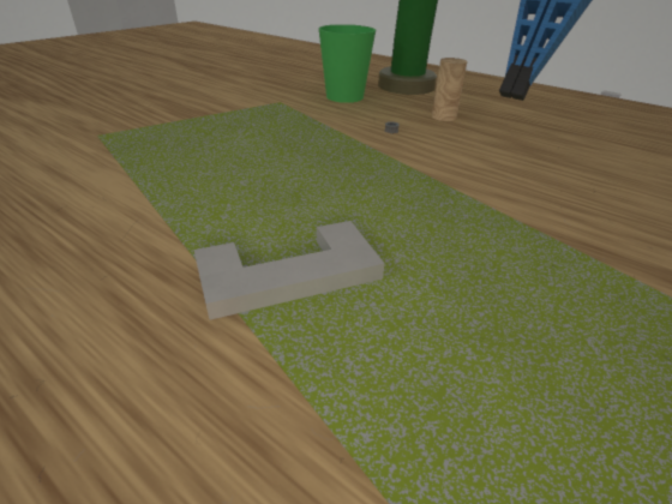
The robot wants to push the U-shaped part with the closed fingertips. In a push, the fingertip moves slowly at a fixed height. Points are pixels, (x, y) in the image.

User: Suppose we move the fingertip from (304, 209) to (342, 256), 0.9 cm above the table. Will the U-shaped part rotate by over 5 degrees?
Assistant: Yes

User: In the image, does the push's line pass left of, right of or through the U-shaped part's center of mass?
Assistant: Right of it

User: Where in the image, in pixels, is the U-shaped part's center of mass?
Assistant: (290, 268)

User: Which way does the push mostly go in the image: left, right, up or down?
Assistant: down
